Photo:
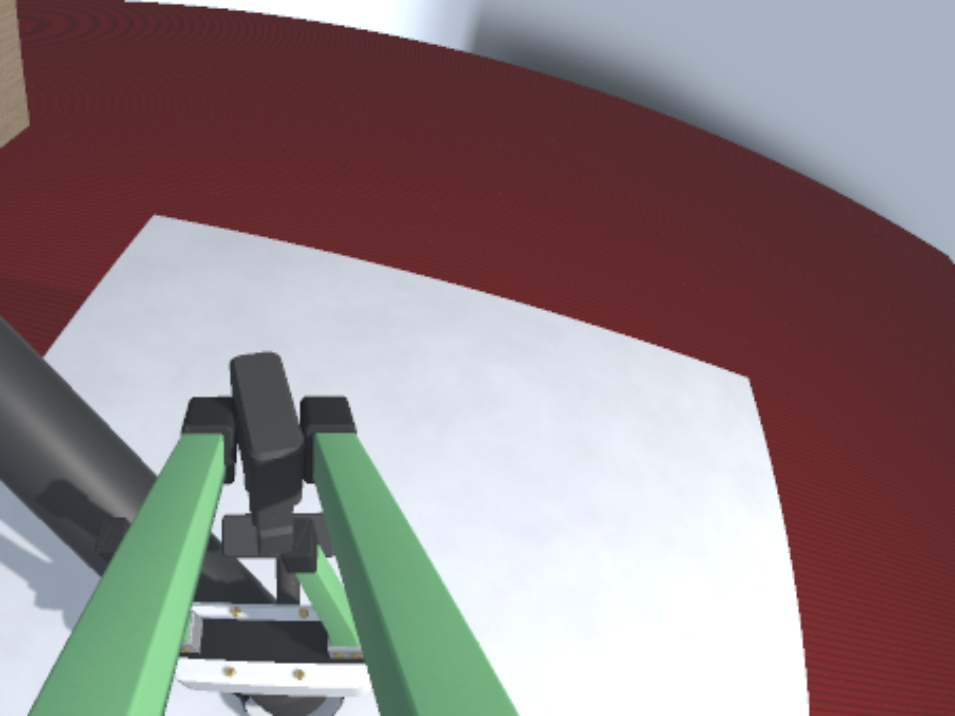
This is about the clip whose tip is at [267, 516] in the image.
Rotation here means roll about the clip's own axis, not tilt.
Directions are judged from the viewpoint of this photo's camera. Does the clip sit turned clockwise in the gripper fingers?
No
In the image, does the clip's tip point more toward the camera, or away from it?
Away
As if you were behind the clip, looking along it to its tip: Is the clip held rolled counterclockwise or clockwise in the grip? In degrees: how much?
Counterclockwise, 10.1°
